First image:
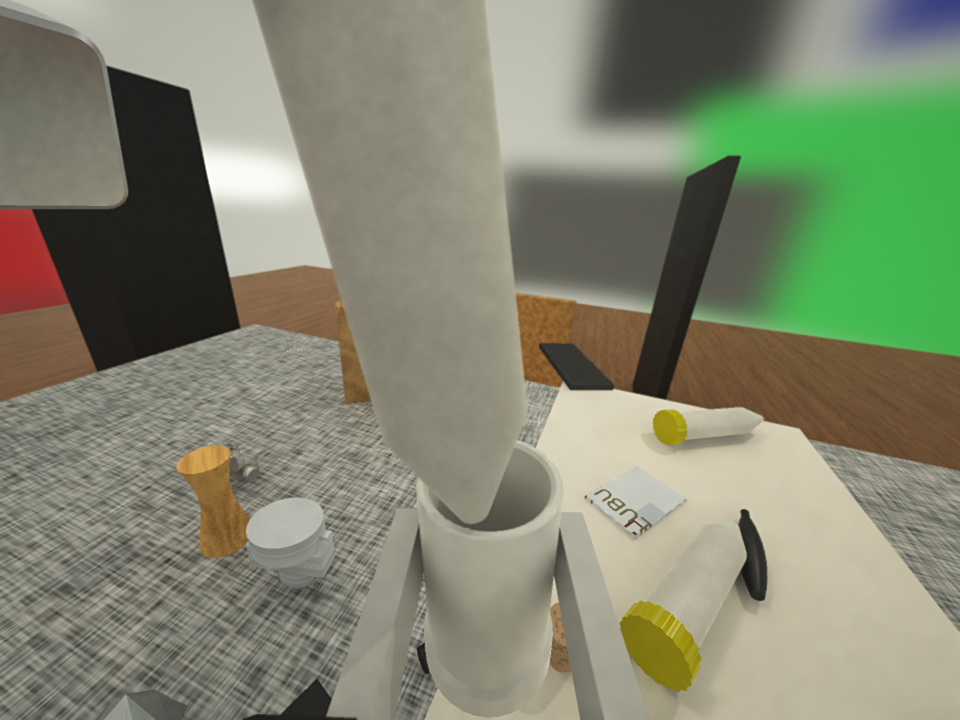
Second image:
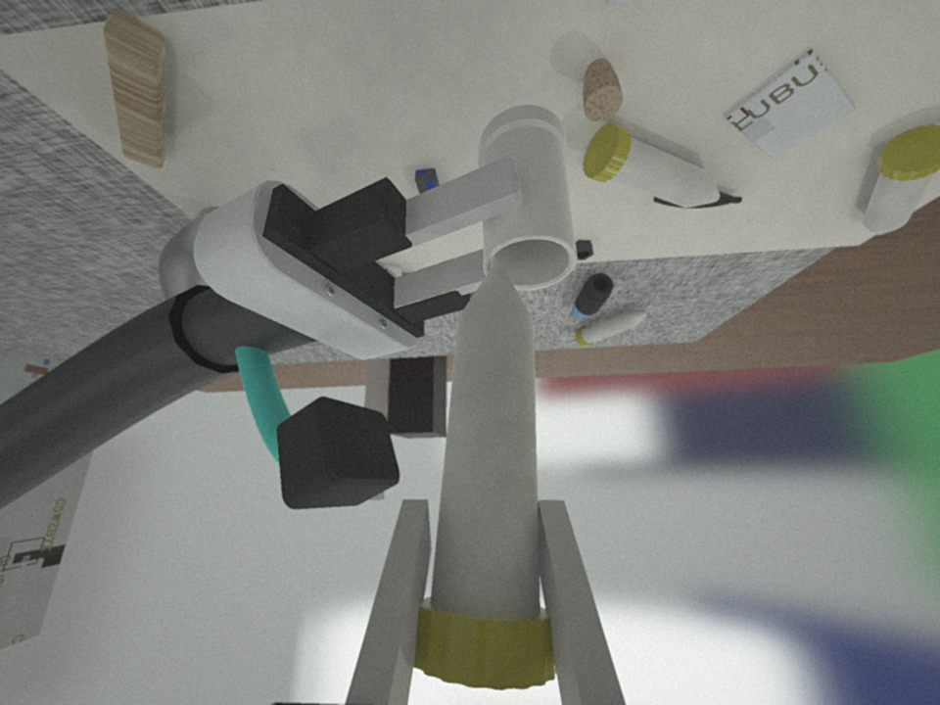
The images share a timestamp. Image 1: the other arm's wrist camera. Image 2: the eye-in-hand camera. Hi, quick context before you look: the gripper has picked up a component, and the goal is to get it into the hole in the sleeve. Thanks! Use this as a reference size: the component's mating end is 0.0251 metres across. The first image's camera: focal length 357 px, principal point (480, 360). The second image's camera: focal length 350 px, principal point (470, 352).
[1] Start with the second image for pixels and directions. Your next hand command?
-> Tilt the component's back end 3° to the right and 7° further from the camera, pivoting on its leading end. Move the component 11 mm to the right. Then guide it straight in.
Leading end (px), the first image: (473, 510)
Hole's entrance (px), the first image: (489, 477)
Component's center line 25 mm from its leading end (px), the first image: (452, 401)
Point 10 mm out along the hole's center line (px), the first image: (489, 440)
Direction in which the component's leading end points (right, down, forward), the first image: [0.14, 0.91, 0.39]
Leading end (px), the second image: (497, 272)
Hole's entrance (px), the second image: (529, 266)
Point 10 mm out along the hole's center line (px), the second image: (530, 291)
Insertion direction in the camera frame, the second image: [0.00, -0.93, 0.36]
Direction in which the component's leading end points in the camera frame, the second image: [0.07, -0.88, 0.47]
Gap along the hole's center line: 1 mm
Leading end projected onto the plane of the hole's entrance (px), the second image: (497, 269)
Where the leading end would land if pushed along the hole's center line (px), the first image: (473, 515)
